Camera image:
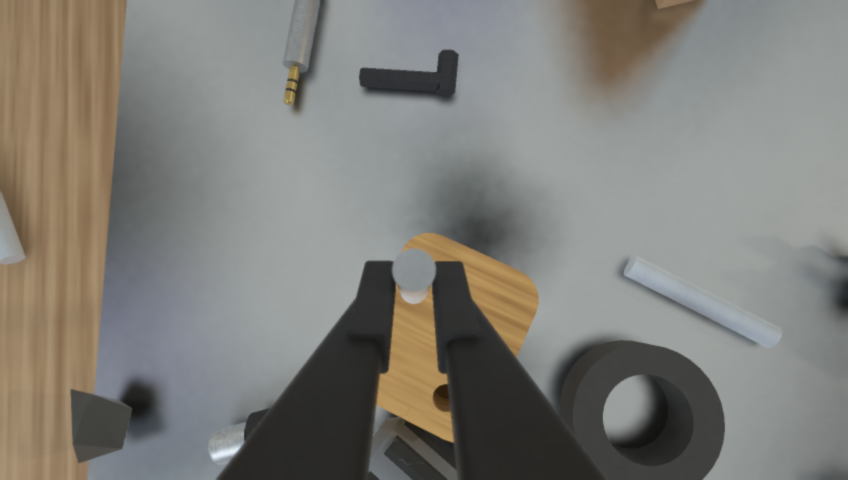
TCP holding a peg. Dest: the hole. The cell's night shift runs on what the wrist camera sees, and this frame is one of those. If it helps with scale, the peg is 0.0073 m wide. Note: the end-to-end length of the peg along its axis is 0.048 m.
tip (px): (413, 289)
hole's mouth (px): (446, 398)
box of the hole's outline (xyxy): [432, 384, 459, 412]
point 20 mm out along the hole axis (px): (444, 414)
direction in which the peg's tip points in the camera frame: [-0.02, 0.17, 0.99]
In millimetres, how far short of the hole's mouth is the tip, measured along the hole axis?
Unclear from nearly end-on: probably 8 to 23 mm. A side view would settle it.
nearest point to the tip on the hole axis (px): (445, 406)
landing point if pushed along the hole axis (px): (417, 291)
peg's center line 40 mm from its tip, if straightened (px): (395, 283)
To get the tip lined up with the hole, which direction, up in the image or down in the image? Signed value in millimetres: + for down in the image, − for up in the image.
30
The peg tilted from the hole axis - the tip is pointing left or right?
left
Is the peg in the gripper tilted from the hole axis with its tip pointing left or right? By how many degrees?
left, 5°
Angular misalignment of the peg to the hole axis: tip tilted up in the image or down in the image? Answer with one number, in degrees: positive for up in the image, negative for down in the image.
-2
